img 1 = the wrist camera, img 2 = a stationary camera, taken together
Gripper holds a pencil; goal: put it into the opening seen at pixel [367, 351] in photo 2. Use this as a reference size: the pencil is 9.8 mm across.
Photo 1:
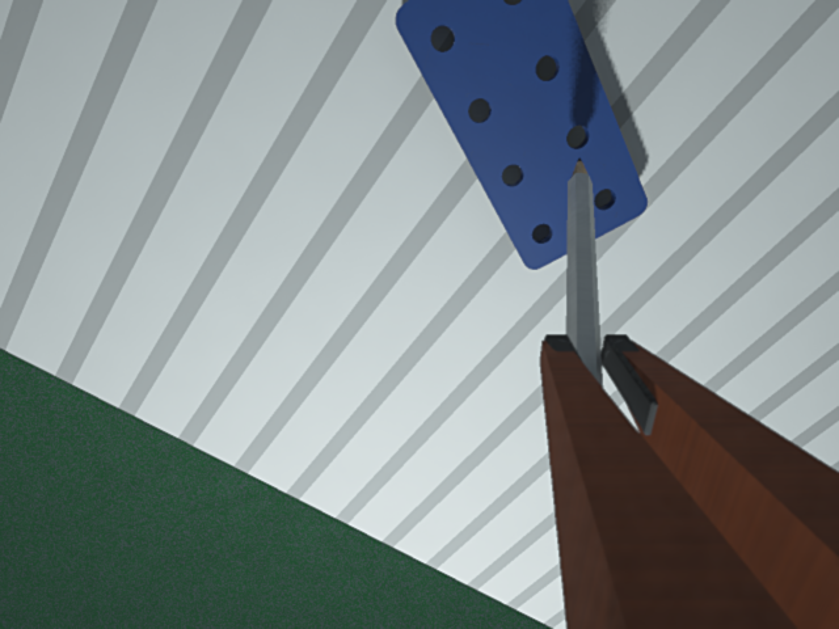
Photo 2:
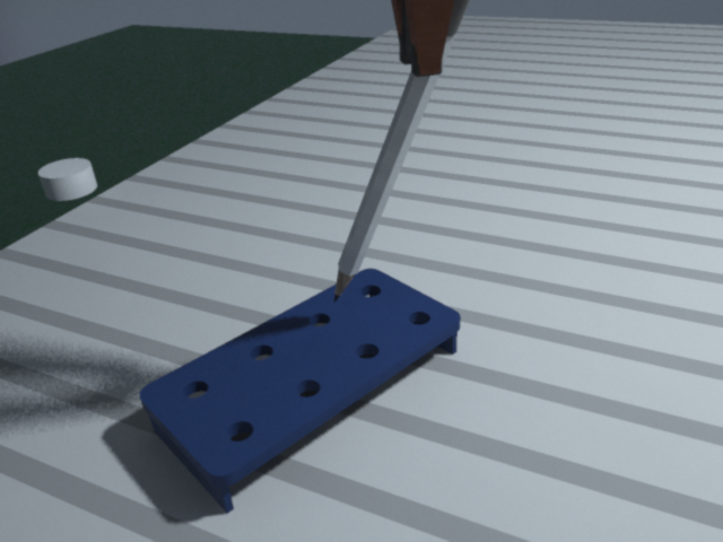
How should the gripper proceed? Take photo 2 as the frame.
Swing the pencil's rear end 20 deg left and 10 deg farther from the camera, pivoting on its leading end. Move the pencil 12.7 mm right and 25.8 mm closer to the camera. Then push it straight in.
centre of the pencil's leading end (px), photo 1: [579, 158]
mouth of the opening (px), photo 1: [512, 175]
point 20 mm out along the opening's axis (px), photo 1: [520, 184]
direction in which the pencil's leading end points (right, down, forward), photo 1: [0.21, -0.69, 0.70]
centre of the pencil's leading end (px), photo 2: [334, 301]
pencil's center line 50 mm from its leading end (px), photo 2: [367, 217]
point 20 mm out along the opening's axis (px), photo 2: [364, 313]
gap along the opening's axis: 9.7 mm
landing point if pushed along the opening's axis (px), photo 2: [336, 318]
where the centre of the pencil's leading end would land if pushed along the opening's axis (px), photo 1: [573, 155]
